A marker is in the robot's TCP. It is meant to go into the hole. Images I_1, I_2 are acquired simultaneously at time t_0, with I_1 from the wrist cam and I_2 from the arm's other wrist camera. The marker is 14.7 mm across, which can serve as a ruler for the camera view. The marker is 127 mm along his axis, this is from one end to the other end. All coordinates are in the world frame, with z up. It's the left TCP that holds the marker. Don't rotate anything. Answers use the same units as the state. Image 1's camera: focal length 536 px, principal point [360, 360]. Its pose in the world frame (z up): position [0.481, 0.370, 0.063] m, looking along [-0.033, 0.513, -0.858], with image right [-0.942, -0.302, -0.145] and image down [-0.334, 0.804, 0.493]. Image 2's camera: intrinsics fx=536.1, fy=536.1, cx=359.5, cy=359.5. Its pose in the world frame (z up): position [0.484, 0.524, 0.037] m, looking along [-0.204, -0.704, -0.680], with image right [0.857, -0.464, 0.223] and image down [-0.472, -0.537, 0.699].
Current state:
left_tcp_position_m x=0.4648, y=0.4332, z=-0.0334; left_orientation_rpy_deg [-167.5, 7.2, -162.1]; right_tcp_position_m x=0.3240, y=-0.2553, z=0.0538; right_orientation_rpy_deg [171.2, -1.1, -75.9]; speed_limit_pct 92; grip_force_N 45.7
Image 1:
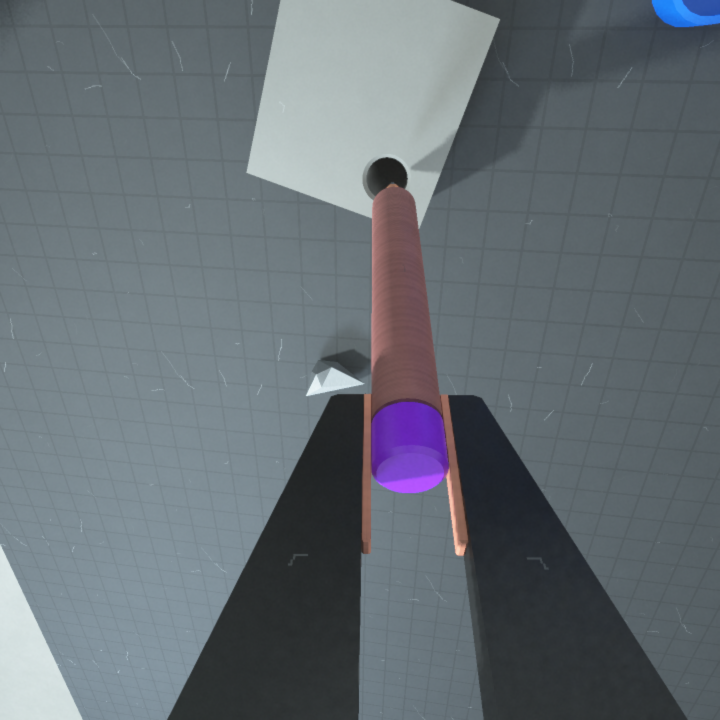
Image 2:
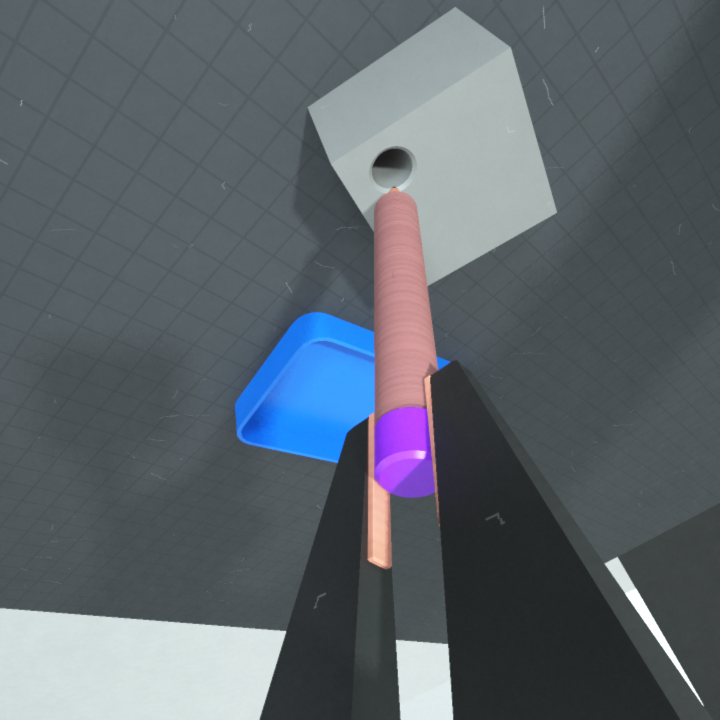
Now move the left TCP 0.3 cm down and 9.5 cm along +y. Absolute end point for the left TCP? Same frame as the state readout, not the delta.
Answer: x=0.4648, y=0.5282, z=-0.0364

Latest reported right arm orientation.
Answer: [171.2, -1.1, -75.9]

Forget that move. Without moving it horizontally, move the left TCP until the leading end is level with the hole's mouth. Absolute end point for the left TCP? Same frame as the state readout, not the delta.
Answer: x=0.4648, y=0.4332, z=-0.0420
